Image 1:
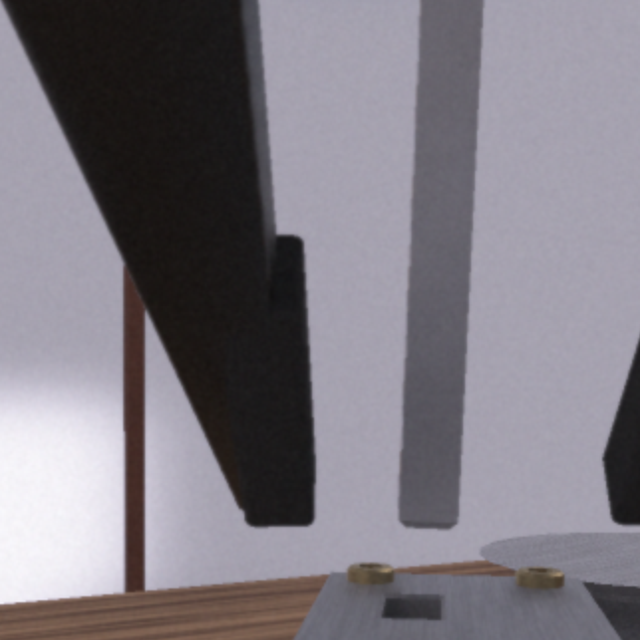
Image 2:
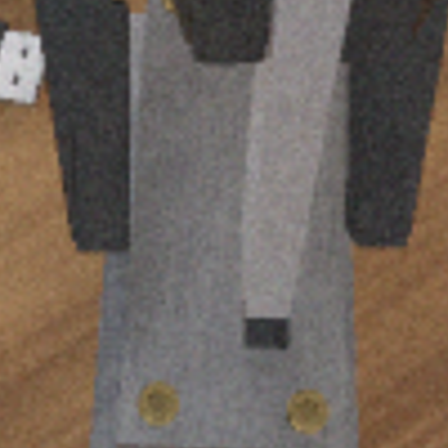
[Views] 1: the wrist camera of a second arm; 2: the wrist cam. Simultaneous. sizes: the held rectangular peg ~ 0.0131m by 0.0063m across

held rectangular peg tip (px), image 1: (426, 520)
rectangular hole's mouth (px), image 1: (412, 605)
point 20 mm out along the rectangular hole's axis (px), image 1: (415, 427)
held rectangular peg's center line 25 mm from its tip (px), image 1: (436, 293)
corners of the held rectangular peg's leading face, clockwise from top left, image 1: (404, 512), (444, 514), (449, 529), (406, 527)
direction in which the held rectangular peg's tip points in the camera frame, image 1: [-0.04, 0.99, 0.10]
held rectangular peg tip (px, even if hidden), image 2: (263, 274)
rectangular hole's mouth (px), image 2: (268, 302)
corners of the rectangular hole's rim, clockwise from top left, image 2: (246, 257), (289, 260), (290, 347), (245, 345)
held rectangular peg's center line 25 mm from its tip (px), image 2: (274, 200)
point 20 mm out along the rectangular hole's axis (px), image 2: (280, 253)
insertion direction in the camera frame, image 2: [-0.02, 0.53, 0.85]
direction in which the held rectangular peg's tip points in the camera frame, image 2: [0.00, 0.55, 0.83]
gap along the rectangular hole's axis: 10 mm
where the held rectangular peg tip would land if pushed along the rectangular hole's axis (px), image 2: (258, 297)
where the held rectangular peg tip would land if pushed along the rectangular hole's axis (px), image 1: (424, 607)
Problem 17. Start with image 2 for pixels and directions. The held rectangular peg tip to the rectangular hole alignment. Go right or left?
right
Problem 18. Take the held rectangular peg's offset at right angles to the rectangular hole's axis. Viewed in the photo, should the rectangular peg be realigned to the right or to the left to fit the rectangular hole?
Right
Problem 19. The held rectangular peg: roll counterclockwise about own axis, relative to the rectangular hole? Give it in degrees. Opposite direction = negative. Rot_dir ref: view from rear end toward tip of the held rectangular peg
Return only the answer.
3
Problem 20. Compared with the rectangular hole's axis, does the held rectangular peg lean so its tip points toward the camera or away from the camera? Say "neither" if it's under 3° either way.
neither
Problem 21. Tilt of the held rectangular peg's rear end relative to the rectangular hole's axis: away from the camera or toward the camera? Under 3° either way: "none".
none
